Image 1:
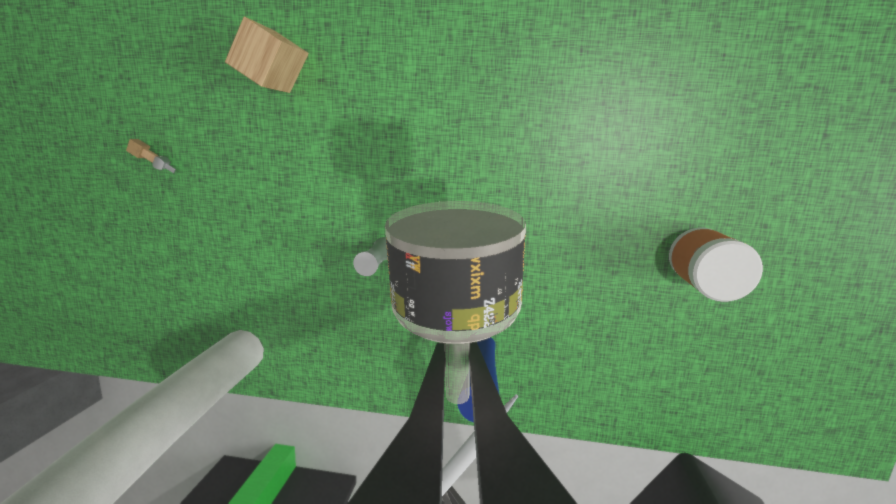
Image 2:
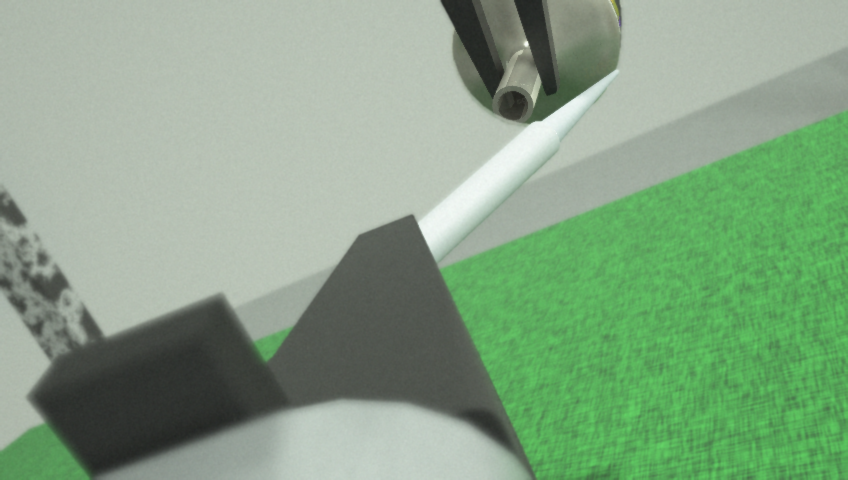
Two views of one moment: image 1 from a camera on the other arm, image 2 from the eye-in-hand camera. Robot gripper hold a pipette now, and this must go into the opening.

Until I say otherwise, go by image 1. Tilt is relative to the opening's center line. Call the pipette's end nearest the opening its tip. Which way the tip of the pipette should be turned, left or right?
It should be turned to the left.

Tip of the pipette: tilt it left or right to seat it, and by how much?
Left by 31.2°

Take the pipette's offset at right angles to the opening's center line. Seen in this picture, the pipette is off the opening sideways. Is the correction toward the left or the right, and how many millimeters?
Toward the left, 28.8 mm

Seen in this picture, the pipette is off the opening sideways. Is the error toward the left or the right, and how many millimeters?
Toward the right, 28.8 mm

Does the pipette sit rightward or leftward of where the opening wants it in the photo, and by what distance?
Rightward, 28.8 mm
